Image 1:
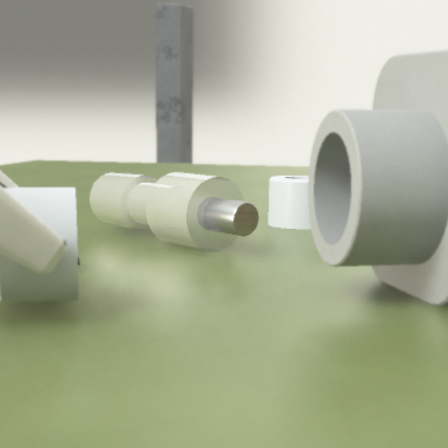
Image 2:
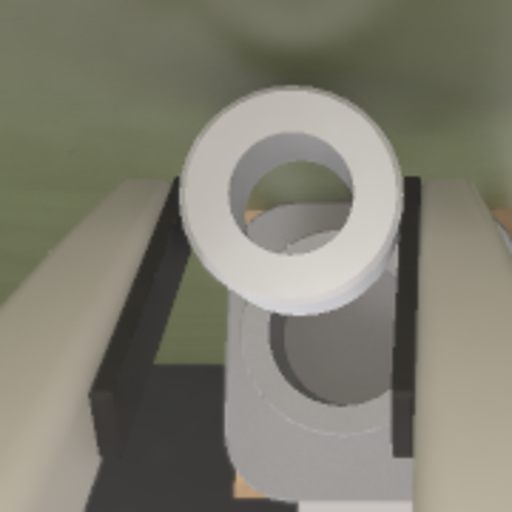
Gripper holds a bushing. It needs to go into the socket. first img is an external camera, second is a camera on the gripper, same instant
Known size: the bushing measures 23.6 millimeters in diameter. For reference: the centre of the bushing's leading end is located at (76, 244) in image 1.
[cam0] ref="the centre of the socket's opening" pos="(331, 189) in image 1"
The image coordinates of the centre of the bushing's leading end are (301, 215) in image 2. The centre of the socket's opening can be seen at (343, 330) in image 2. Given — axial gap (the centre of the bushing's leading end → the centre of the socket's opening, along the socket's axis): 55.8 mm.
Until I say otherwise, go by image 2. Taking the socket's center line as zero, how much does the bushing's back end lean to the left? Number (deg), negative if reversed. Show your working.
Leading end at (301, 215)
10 mm back along its center line: (295, 202)
If it were straight, that would be at (289, 202)
The difference has a component of 5.9 px to the right
At about 9.02 px/mm, that's 5.9 / 9.02 = 0.7 mm
Its back end leans asin(0.7 / 10) = 4° that way, so its leading end points to the left
Answer: -4

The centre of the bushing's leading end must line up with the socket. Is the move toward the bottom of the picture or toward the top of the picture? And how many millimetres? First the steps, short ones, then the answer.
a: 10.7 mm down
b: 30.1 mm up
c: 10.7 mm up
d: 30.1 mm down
Leading end at (301, 215), socket at (343, 330)
Gap along the axis ≈ 55.8 mm
Pushed straight in, it lands at (345, 264)
Its miss has a component of 65.9 px toward the top of the picture
Scale that way ≈ 6.14 px/mm
Offset = 65.9 / 6.14 = 10.7 mm
Answer: a
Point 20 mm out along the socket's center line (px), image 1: (242, 190)
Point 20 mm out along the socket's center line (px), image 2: (330, 323)
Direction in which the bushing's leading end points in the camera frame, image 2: [-0.05, 0.14, 0.99]
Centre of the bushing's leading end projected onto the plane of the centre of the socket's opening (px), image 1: (329, 238)
